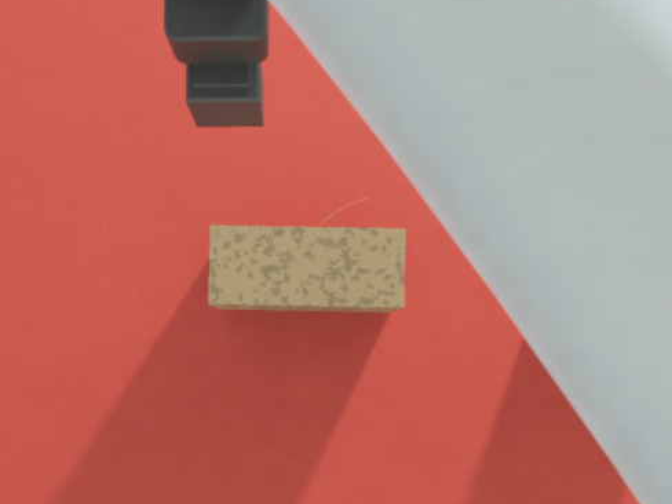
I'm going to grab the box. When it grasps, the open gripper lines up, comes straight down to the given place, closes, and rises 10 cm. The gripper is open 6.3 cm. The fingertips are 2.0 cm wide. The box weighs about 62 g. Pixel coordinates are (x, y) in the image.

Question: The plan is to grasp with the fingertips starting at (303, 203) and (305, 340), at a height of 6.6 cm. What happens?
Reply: It's held firmly, and lifts cleanly.
